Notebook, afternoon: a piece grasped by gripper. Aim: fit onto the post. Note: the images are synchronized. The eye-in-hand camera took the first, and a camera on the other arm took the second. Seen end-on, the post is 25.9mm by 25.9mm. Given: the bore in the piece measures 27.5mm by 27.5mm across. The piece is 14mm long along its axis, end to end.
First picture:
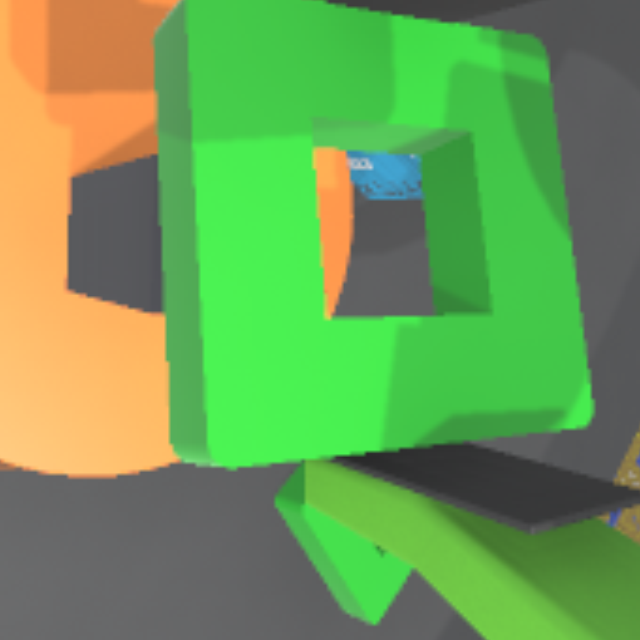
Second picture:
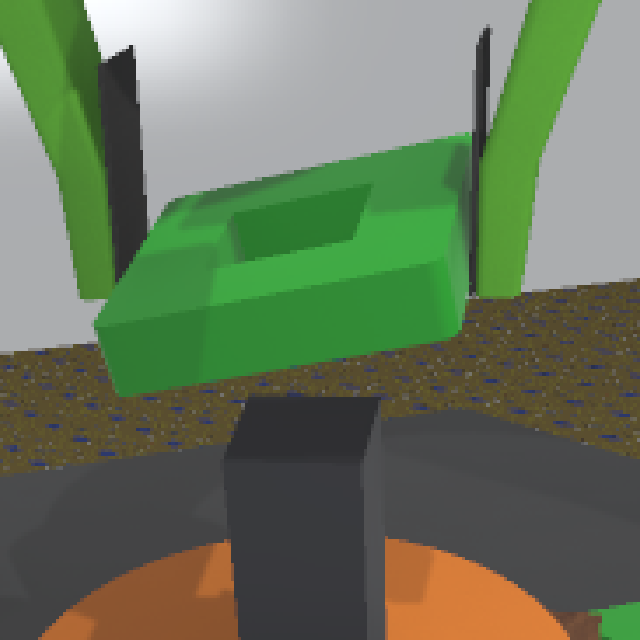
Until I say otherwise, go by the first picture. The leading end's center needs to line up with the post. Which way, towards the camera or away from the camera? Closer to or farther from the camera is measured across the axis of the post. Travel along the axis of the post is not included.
Towards
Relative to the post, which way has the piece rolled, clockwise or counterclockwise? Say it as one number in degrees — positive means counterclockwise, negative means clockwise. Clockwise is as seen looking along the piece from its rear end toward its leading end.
0.5
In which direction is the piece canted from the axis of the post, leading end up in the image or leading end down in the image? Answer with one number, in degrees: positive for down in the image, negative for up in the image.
10.9
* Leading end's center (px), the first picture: [354, 236]
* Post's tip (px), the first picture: [227, 235]
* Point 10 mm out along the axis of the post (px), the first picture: [251, 236]
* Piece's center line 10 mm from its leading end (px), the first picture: [389, 223]
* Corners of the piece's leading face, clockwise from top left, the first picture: [151, 20], [489, 67], [531, 425], [170, 465]
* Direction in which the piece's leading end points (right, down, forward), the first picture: [-0.46, 0.20, 0.87]
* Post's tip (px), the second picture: [303, 427]
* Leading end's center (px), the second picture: [307, 295]
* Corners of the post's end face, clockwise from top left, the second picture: [249, 394], [381, 396], [362, 464], [221, 460]
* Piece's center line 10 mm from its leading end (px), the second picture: [294, 245]
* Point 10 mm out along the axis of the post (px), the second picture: [300, 380]
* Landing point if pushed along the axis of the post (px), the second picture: [312, 397]
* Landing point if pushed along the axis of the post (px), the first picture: [292, 236]
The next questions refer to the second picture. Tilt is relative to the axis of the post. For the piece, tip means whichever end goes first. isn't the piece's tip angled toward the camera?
yes
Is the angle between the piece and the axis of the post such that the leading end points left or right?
Right
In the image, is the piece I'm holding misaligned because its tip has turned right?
Yes
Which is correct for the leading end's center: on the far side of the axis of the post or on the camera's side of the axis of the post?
Far side
